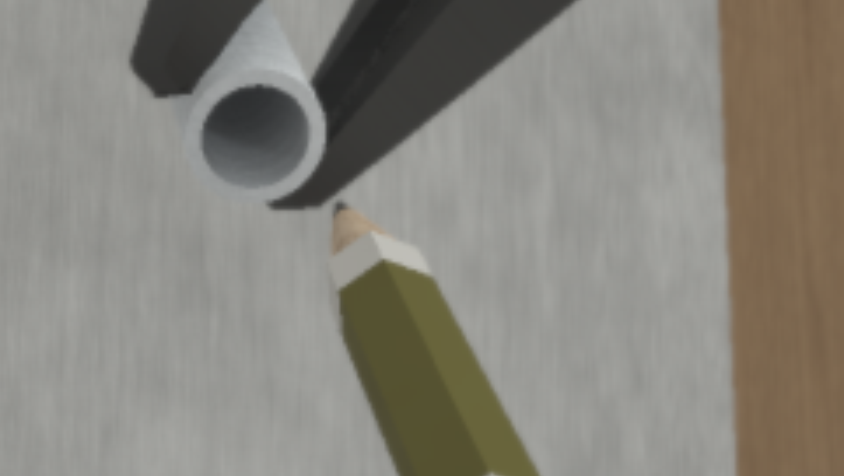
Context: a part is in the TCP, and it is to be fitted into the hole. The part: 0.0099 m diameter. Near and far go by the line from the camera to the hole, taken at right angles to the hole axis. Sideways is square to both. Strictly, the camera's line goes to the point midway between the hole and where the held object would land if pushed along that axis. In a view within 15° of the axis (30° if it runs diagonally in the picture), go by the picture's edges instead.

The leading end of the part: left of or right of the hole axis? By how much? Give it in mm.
5.0 mm right
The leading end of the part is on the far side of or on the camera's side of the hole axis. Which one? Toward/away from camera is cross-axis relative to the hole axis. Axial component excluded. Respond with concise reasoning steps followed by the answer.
Leading end at (339, 205), hole at (255, 137)
Gap along the axis ≈ 2.3 mm
Pushed straight in, it lands at (335, 197)
Its miss has a component of 87.2 px away from the camera
Scale that way ≈ 9.04 px/mm
Offset = 87.2 / 9.04 = 9.6 mm
Final answer: Far side
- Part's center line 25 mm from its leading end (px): (384, 302)
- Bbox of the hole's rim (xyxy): [201, 84, 309, 188]
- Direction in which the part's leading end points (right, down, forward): [-0.01, -0.45, 0.89]
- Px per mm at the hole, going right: 9.9
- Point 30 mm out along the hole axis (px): (299, 247)
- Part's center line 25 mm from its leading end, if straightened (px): (384, 302)
